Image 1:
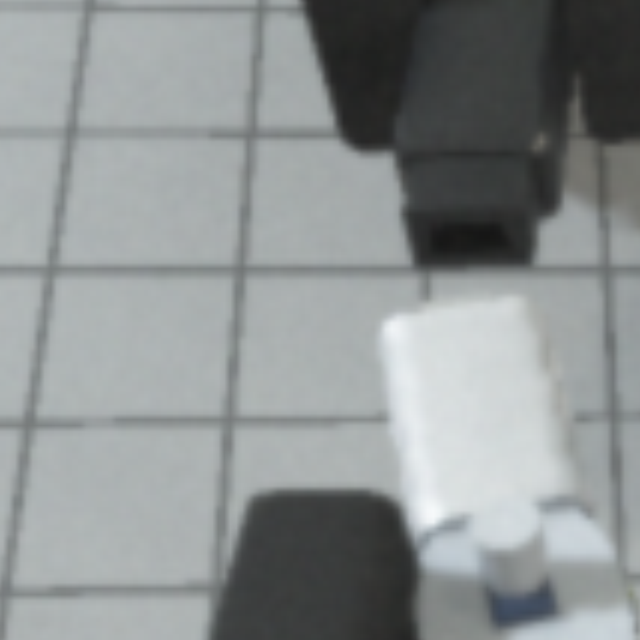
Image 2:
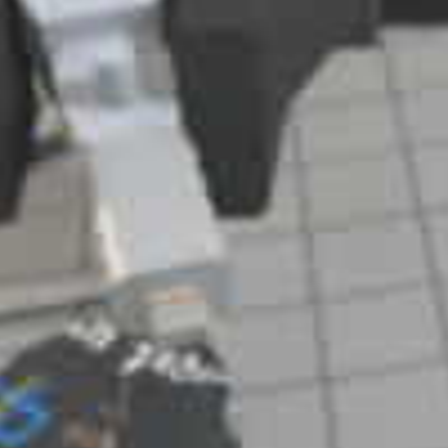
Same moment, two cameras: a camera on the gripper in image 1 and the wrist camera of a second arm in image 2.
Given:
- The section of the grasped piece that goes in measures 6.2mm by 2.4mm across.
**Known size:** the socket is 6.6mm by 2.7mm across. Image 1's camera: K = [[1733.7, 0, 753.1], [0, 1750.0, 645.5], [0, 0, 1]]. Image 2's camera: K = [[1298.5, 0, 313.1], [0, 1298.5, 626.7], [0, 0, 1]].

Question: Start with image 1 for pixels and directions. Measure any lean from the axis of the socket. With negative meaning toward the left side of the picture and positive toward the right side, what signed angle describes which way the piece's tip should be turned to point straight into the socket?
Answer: +13.2°

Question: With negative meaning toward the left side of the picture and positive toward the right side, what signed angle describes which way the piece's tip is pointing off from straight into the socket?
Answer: -13.2°

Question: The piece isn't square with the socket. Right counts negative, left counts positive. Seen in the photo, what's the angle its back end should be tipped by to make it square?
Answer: 13.2°

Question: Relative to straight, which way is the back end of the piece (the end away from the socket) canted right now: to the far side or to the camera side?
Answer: Camera side

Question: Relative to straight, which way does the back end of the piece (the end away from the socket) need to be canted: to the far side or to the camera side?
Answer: Far side
